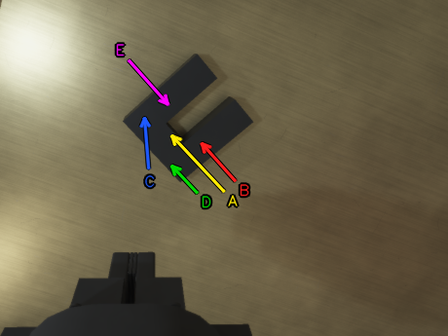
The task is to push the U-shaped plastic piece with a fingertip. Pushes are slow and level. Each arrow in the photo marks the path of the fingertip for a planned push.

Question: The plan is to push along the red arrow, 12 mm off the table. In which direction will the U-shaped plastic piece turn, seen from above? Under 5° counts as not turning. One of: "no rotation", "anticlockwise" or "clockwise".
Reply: no rotation
